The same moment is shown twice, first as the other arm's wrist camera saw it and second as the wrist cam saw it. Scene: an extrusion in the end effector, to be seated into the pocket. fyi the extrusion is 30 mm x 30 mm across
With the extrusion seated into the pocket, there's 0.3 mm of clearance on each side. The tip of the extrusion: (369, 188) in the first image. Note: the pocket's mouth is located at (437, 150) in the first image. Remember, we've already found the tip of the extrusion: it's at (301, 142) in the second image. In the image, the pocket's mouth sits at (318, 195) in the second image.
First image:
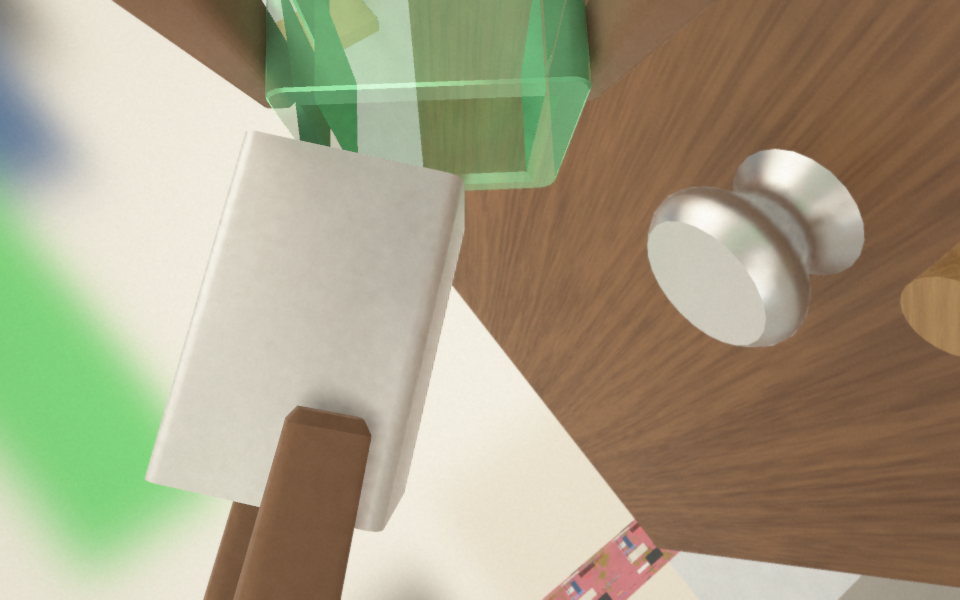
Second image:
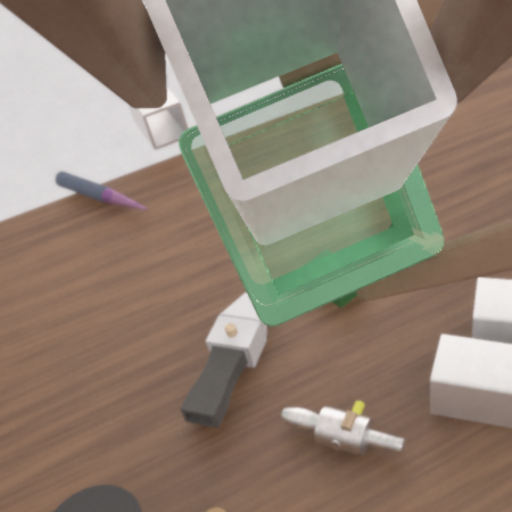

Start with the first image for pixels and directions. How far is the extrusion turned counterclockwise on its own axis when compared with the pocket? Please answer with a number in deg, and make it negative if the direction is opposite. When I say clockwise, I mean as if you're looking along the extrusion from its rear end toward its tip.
-0.7
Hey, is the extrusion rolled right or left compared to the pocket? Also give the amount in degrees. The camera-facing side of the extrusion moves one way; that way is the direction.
0.7 degrees right
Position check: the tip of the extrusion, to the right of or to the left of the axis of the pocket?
Left
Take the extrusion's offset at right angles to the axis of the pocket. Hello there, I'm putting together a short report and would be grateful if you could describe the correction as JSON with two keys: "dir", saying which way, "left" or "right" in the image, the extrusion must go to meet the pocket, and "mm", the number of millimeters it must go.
{"dir": "right", "mm": 11}
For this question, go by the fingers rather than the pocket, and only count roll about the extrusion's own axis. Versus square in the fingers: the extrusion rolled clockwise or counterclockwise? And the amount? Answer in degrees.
21.2 degrees counterclockwise
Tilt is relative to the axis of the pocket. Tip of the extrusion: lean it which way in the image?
Left
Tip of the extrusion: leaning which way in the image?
Right
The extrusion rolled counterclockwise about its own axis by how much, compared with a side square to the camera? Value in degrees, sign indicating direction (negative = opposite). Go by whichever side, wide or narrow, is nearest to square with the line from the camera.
13.0
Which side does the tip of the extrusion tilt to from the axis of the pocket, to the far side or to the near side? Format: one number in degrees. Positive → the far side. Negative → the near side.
-1.8
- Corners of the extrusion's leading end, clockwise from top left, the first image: (240, 127), (464, 176), (464, 232), (301, 196)
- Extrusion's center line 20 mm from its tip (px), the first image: (337, 313)
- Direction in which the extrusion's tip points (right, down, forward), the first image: [0.21, -0.97, 0.14]
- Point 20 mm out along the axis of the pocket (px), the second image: (333, 202)
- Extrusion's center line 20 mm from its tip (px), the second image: (300, 108)
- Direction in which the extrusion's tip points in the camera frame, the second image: [-0.06, -0.01, 1.00]
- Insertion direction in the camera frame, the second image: [-0.17, -0.25, 0.95]
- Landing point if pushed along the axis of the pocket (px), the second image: (298, 142)
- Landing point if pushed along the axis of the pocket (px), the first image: (369, 152)
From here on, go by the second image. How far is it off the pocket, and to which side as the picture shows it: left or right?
4 mm to the left
